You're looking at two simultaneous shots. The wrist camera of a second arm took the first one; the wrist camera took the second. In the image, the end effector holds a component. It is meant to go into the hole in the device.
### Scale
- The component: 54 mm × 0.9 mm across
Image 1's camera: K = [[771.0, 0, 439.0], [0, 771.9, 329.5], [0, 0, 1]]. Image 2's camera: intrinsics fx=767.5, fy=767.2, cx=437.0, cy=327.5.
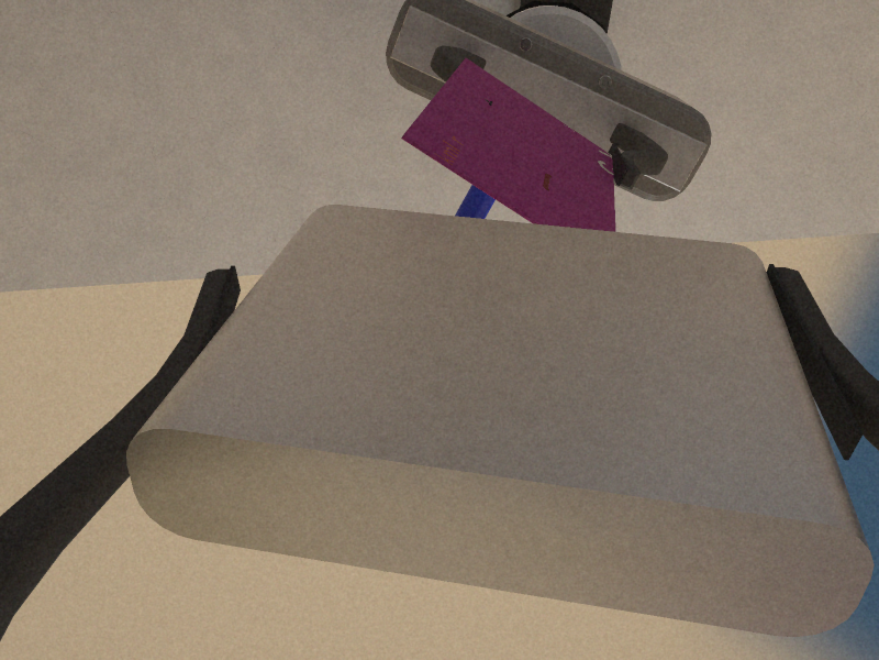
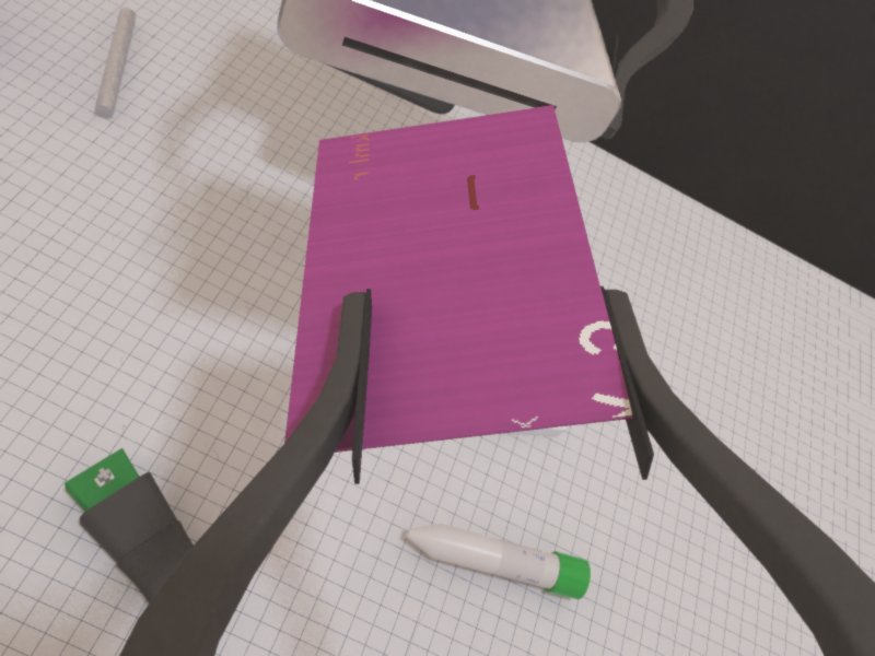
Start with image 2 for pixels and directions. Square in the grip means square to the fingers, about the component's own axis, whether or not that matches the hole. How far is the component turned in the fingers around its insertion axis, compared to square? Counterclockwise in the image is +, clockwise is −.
8°
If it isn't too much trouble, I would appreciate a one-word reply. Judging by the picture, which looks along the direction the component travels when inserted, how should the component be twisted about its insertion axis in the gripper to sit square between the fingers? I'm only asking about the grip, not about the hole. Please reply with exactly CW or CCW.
CW
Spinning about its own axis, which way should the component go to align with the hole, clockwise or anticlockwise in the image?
It should go clockwise.
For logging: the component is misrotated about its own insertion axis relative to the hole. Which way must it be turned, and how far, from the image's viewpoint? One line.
clockwise 29 degrees
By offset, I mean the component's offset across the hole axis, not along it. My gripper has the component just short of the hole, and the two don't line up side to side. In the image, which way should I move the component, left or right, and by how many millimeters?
Right, 4.8 mm
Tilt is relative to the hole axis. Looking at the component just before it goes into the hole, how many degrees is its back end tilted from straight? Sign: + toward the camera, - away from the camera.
+2°
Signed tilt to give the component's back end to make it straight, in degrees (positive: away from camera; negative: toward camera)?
+2°
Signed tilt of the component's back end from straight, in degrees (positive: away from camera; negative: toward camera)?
-2°
